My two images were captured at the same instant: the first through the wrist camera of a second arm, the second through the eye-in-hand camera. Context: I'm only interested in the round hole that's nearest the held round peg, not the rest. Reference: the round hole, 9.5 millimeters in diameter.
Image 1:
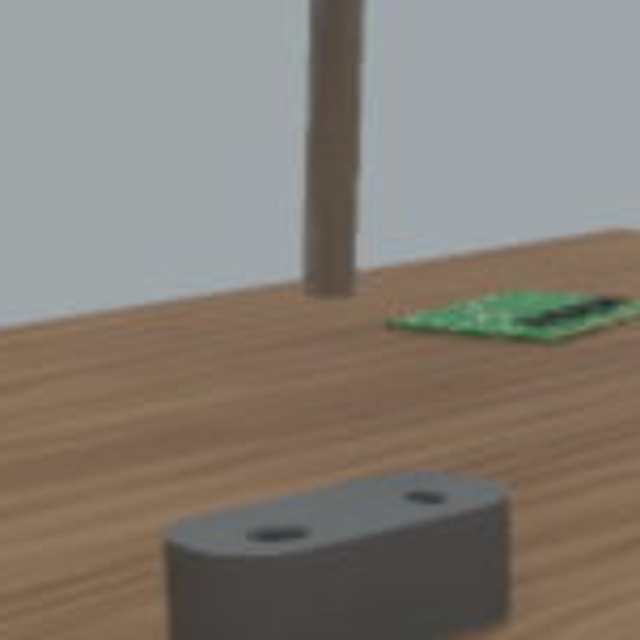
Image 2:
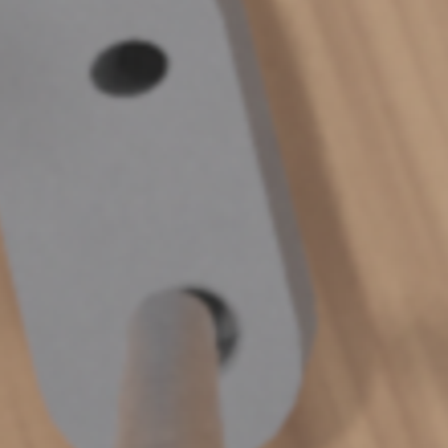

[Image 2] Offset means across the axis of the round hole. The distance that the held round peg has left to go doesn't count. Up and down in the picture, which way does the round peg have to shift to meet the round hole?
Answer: Down
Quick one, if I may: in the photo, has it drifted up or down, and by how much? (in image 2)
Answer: Up, 8.6 mm
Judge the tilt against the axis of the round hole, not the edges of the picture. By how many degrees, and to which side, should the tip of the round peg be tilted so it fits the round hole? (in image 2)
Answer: 9° to the right
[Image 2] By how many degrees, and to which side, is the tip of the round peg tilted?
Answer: 9° to the left
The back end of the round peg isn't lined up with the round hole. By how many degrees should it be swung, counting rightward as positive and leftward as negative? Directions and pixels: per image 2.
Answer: -9°
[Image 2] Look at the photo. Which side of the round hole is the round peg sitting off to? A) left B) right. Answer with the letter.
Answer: B
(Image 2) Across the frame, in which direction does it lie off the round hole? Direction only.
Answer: right
